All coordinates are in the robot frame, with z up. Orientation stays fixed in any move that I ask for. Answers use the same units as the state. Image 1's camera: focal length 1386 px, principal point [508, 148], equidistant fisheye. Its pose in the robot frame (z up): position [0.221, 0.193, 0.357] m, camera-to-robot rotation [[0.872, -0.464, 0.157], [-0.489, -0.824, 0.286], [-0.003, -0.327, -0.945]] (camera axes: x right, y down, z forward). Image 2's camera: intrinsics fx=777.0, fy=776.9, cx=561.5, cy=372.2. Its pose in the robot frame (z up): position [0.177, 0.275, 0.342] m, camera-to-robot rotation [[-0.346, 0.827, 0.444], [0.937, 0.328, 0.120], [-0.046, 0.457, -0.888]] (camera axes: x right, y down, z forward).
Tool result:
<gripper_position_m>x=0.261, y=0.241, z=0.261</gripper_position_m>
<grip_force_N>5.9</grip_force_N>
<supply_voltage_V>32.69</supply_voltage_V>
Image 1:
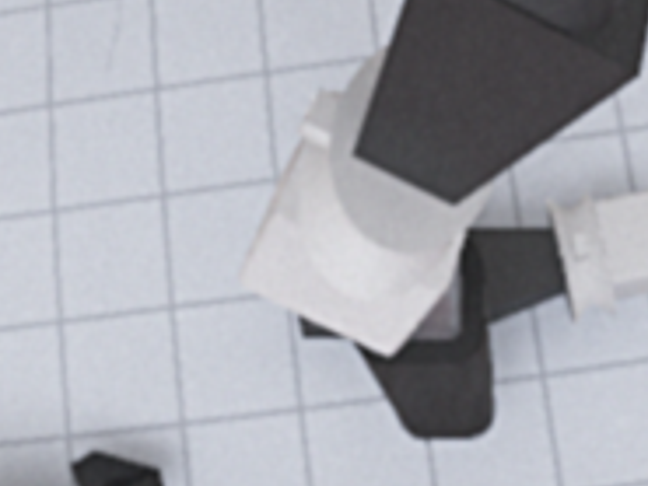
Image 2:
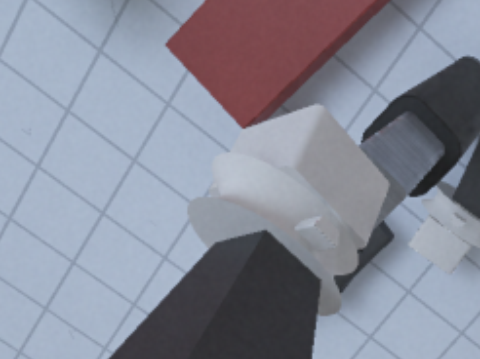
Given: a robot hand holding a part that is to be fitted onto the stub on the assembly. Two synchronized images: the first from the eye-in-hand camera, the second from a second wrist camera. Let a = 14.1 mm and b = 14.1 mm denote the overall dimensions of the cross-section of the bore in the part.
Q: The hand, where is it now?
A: x=0.261, y=0.241, z=0.261
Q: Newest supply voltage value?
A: 32.69 V
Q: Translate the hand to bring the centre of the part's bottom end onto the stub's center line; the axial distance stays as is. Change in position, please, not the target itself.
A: x=0.009, y=0.006, z=0.000
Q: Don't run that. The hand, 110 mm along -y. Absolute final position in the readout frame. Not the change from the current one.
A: x=0.261, y=0.131, z=0.261
